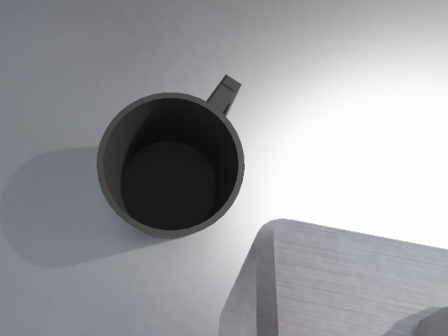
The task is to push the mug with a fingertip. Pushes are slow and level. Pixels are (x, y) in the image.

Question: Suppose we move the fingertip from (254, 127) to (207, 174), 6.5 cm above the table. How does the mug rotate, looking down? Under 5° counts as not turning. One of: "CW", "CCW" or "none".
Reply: CW
